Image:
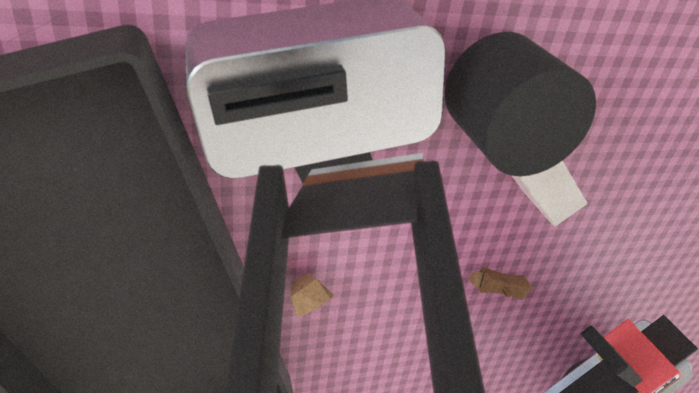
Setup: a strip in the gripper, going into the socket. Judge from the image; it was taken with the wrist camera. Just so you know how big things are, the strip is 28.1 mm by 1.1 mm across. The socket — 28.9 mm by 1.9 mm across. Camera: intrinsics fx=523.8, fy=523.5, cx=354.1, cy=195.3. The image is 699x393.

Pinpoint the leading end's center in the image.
(366, 163)
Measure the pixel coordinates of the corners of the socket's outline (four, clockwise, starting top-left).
(225, 104), (333, 85), (334, 92), (226, 111)
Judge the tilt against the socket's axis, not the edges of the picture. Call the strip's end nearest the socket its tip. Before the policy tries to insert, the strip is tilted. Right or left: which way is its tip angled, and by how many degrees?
Right, 18 degrees
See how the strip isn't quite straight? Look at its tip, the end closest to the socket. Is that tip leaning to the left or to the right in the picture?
Right
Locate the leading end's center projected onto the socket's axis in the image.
(297, 146)
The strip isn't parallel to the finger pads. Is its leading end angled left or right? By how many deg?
Right, 10°
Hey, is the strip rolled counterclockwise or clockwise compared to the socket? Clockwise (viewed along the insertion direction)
Counterclockwise
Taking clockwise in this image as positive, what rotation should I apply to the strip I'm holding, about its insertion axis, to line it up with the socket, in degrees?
+8°
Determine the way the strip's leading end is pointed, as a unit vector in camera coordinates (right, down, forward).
[0.15, -0.41, 0.90]
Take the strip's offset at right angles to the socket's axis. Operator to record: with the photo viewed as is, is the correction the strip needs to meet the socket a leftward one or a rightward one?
Leftward
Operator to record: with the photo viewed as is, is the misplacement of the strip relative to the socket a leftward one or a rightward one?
Rightward
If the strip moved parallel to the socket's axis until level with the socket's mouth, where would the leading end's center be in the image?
(341, 115)
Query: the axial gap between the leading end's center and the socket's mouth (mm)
25.0 mm
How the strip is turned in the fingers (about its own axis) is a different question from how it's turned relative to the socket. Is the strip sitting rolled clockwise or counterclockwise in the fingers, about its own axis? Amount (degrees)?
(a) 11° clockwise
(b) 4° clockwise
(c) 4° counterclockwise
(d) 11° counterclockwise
d
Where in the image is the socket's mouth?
(280, 98)
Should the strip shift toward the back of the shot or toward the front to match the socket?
Toward the front
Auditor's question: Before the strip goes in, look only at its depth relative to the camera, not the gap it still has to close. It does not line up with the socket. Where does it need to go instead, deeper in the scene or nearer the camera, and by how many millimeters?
Nearer the camera, 12.3 mm
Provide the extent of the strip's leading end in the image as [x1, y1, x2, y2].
[312, 152, 423, 173]
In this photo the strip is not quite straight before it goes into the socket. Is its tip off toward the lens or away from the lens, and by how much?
Away from the lens, 21°
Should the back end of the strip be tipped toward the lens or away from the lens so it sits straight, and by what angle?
Away from the lens, 21°
